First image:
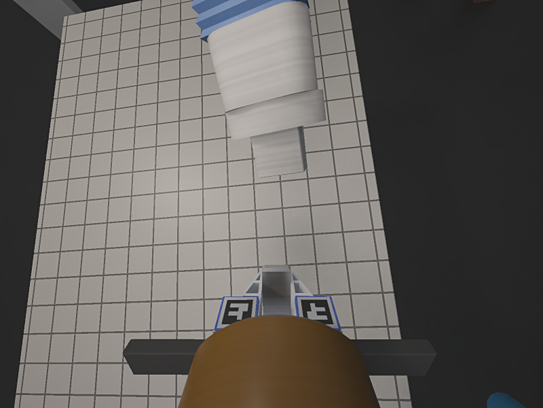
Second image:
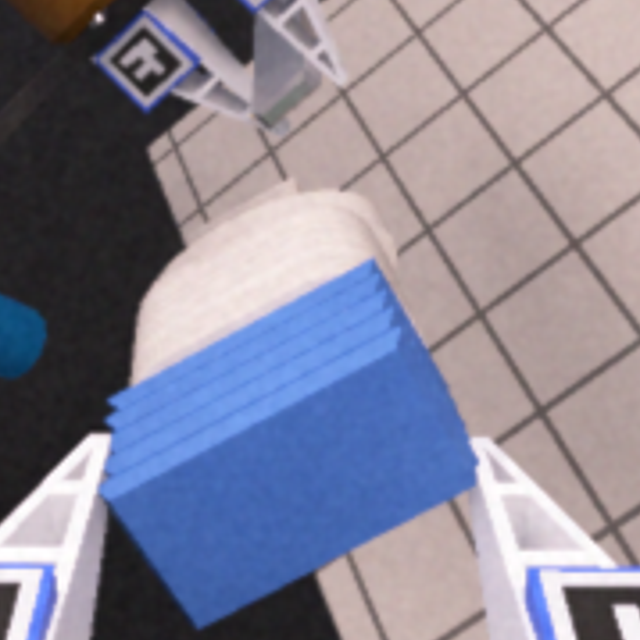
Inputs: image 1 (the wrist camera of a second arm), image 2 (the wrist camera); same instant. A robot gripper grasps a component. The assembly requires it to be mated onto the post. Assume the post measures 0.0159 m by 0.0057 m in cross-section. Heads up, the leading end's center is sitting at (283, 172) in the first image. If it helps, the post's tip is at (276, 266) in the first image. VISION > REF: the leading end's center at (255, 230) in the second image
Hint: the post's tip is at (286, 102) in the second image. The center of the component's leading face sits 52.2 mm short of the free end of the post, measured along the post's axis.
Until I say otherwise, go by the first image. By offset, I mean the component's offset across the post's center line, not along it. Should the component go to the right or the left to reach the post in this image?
The left

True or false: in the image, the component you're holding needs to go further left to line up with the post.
True

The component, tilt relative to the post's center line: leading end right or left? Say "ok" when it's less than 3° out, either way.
Right

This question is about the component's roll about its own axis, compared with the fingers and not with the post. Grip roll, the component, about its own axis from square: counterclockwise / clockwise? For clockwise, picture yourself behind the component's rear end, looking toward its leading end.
Counterclockwise

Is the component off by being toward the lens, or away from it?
Toward the lens, 5.0 mm.

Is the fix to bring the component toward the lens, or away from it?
Away from the lens, 5.0 mm.

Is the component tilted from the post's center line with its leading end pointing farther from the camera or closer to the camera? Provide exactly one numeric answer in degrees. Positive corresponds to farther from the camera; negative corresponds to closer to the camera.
+5.3

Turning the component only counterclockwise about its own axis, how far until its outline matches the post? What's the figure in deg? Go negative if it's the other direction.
+16.0

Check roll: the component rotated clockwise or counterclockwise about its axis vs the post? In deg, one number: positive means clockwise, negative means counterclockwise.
+16.0
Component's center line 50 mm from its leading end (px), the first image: (260, 43)
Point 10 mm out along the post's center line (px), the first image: (276, 249)
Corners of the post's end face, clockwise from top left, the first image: (264, 264), (287, 264), (288, 267), (264, 267)
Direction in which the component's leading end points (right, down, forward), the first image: [0.20, 0.92, 0.34]
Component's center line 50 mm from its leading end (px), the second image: (277, 376)
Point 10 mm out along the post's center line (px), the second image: (287, 123)
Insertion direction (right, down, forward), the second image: [0.01, -0.43, 0.91]
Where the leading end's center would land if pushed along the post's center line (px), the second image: (258, 97)
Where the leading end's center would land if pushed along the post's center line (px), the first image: (283, 271)

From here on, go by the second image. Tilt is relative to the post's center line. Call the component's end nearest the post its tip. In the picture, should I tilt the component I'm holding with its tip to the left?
No

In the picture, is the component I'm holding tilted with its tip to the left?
Yes
